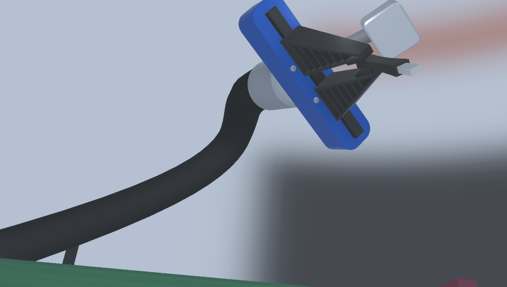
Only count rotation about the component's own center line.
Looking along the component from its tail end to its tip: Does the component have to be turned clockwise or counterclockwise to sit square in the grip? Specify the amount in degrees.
15.2 deg clockwise

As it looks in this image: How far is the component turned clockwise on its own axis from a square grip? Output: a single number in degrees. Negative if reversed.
15.2

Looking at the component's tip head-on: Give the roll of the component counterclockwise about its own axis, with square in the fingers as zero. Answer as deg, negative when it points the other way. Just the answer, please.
-15.2
